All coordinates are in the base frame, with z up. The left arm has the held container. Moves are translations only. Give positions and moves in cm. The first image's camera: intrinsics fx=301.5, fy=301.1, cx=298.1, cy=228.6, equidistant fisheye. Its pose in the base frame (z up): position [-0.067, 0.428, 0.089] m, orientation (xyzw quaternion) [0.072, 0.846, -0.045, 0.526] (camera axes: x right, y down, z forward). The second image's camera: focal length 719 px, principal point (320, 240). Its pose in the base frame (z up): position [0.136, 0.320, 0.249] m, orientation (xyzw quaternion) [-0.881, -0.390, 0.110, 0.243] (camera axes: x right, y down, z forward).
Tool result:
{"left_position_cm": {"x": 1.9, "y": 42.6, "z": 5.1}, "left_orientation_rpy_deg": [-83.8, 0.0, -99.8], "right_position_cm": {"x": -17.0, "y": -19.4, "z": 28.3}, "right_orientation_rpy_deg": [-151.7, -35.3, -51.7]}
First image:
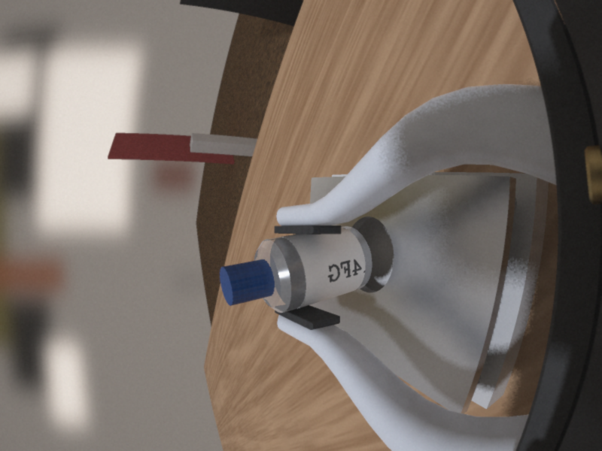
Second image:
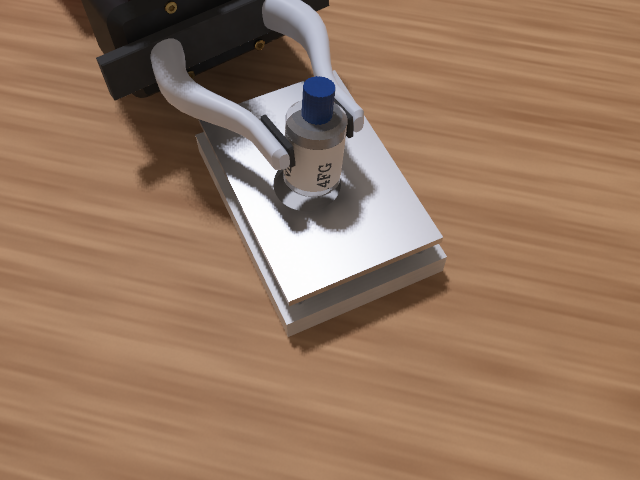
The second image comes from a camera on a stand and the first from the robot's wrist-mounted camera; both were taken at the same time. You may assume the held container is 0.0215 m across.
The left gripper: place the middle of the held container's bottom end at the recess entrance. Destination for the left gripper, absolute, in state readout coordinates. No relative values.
{"x": 1.7, "y": 42.6, "z": 4.7}
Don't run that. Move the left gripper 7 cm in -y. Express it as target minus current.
{"x": 0.0, "y": -7.0, "z": 0.0}
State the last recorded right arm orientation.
[-151.7, -35.3, -51.7]
